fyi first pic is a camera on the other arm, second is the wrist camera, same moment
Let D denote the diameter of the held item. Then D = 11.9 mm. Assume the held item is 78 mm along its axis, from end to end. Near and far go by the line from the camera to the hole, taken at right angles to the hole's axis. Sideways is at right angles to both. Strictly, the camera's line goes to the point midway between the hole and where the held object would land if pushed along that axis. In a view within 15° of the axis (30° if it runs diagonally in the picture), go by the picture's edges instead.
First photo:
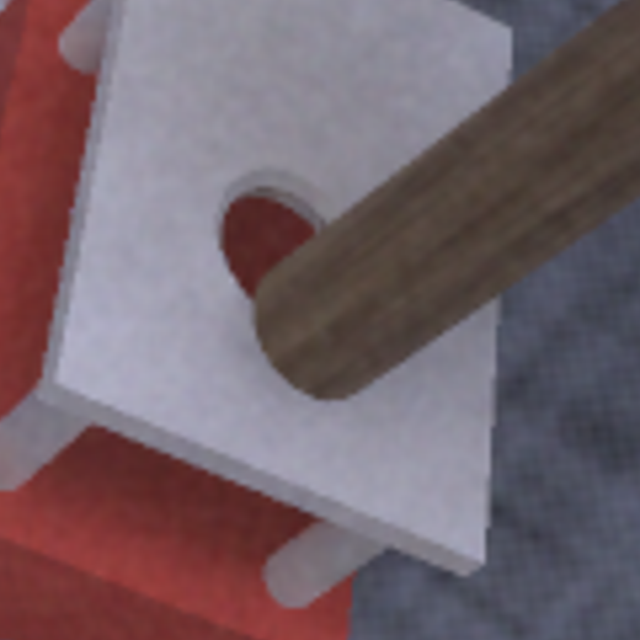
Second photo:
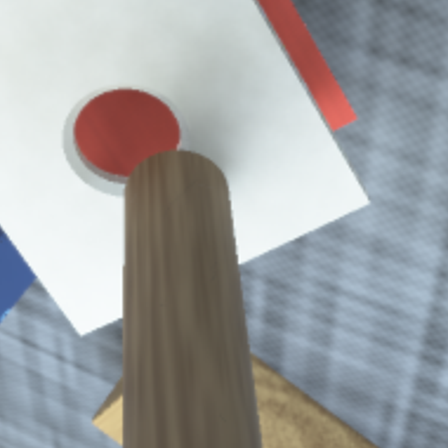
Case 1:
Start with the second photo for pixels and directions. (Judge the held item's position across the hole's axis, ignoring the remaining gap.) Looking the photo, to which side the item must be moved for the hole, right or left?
Left
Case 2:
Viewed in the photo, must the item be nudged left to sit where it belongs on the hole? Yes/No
Yes
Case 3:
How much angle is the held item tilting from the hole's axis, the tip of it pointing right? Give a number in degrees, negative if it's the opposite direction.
-2
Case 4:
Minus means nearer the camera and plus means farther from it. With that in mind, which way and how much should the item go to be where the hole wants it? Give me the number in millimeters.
-5.6 mm
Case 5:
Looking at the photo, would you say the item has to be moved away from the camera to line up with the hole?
No
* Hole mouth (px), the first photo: (291, 247)
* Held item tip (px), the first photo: (315, 329)
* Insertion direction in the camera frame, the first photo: [-0.51, 0.59, 0.62]
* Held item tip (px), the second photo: (176, 195)
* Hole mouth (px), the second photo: (126, 141)
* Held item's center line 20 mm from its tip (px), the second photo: (182, 297)
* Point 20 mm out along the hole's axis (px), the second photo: (117, 237)
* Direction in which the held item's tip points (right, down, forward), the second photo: [-0.07, -0.35, 0.93]
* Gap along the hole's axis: 1.8 mm
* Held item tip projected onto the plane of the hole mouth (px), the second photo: (176, 188)
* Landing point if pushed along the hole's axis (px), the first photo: (303, 339)
